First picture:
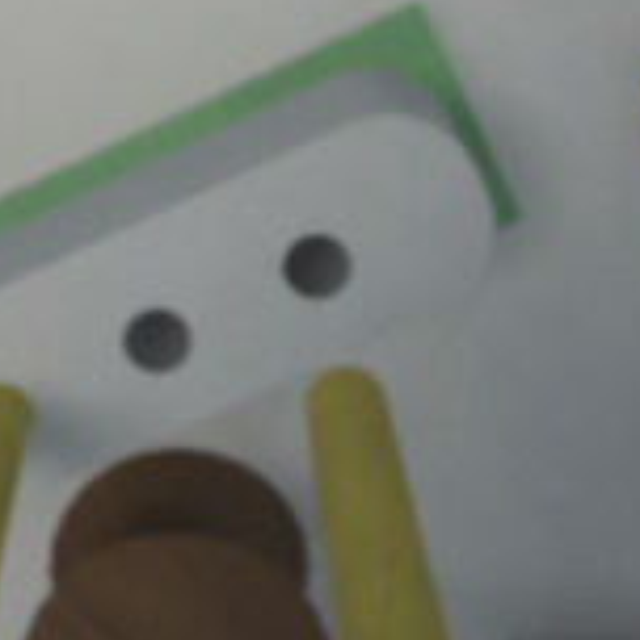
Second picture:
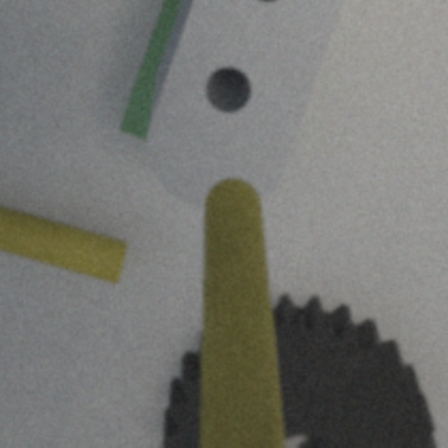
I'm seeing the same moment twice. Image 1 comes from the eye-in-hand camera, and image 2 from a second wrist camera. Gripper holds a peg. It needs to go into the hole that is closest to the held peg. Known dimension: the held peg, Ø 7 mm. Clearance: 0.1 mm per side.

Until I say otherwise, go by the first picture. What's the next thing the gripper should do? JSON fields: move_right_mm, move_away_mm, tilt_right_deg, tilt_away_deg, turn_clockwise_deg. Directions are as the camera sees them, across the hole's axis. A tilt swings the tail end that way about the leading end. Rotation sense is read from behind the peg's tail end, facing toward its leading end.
{"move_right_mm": 0.0, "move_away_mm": 0.0, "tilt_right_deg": 0, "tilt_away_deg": 0, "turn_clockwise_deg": 0}
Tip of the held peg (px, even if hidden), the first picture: [344, 402]
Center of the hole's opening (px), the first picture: [317, 266]
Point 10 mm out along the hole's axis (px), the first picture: [323, 298]
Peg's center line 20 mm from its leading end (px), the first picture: [365, 506]
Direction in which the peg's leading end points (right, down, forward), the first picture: [0.00, -0.17, 0.99]
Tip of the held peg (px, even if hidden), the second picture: [233, 205]
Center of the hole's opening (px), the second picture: [228, 89]
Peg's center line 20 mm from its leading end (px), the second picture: [237, 303]
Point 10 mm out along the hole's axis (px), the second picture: [229, 115]
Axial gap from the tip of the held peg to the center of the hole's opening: 36.6 mm
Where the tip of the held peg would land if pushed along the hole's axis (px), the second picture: [228, 89]
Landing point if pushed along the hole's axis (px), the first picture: [317, 267]
